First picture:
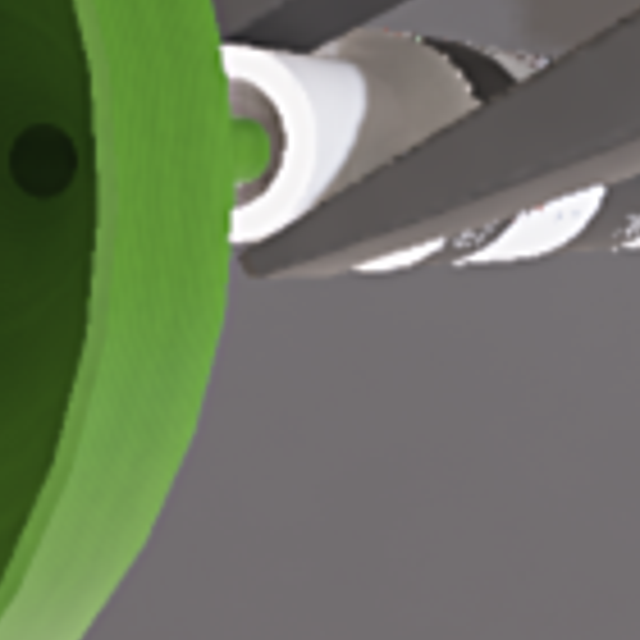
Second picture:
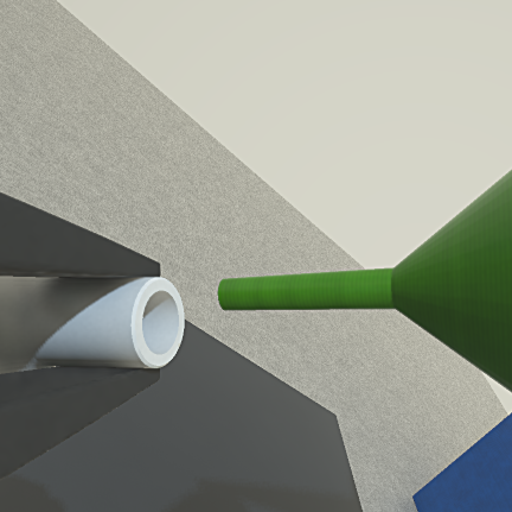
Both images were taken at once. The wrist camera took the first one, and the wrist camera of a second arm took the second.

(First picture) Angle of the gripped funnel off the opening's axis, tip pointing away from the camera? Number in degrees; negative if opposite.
0
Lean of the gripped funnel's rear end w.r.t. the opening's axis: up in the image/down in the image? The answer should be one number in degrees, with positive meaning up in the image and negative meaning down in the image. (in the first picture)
-2
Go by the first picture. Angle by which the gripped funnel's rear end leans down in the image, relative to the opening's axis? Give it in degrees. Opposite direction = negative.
2
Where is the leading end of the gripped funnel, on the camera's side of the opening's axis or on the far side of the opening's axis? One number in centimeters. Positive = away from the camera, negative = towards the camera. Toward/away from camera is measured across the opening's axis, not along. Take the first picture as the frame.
-0.84
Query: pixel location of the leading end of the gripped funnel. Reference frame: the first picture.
(238, 149)
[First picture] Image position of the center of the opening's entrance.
(223, 143)
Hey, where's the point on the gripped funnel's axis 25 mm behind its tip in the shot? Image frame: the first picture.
(54, 160)
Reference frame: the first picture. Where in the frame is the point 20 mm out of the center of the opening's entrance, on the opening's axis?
(93, 138)
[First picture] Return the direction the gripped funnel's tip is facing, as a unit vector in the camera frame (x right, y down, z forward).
[0.23, 0.04, 0.97]
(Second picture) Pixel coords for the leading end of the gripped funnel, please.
(225, 294)
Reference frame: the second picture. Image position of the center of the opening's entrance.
(161, 322)
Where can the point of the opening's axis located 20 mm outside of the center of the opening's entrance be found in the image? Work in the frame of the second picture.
(275, 323)
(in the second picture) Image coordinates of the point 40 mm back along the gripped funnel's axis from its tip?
(488, 284)
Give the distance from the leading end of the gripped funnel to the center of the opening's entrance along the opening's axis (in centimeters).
1.47 cm
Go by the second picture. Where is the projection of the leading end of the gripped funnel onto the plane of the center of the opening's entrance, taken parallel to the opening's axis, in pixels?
(136, 294)
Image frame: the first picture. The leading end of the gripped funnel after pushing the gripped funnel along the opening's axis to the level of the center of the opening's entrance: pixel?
(323, 152)
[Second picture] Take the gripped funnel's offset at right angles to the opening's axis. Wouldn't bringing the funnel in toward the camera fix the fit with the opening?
No
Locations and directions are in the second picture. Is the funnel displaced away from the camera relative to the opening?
No
